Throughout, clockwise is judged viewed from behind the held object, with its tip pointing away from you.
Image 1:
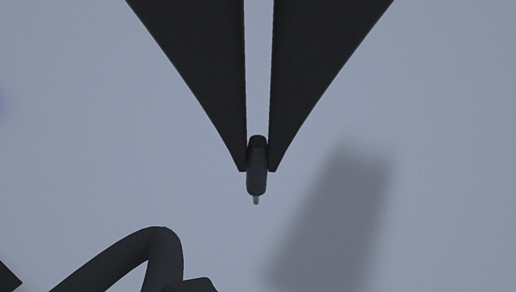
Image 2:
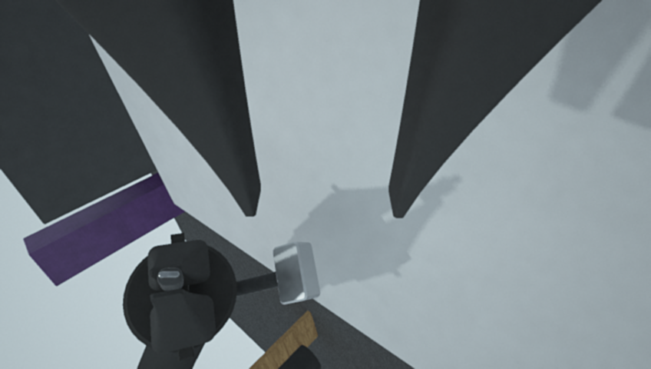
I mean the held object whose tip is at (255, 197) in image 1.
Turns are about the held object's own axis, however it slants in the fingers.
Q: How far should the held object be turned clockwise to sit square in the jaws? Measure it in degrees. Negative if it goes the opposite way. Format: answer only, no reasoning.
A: 9
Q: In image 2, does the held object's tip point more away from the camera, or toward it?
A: toward
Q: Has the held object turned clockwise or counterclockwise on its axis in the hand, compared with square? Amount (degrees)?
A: counterclockwise, 9 degrees
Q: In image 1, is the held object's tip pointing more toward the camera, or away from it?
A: away
